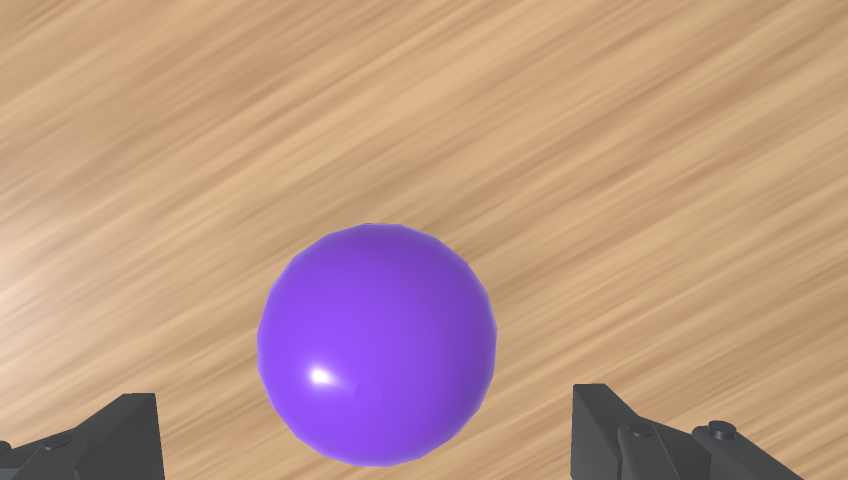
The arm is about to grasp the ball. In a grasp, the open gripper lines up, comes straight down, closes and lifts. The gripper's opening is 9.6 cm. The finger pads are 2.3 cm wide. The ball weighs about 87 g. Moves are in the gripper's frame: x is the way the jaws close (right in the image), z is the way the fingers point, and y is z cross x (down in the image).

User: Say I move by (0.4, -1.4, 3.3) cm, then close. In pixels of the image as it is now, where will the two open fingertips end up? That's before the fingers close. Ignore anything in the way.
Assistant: (222, 334) and (556, 327)

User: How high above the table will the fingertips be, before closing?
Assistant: 2.8 cm

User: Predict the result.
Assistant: It's held firmly, and lifts cleanly.

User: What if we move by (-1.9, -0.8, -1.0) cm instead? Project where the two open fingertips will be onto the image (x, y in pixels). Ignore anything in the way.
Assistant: (44, 435) and (497, 425)

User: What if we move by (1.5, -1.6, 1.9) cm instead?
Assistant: (244, 342) and (610, 334)

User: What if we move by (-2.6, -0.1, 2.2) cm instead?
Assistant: (101, 395) and (453, 387)

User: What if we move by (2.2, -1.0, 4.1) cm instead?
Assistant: (292, 335) and (607, 329)

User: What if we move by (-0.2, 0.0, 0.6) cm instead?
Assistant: (164, 427) and (558, 418)

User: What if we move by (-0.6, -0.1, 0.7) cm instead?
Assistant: (148, 418) and (538, 410)
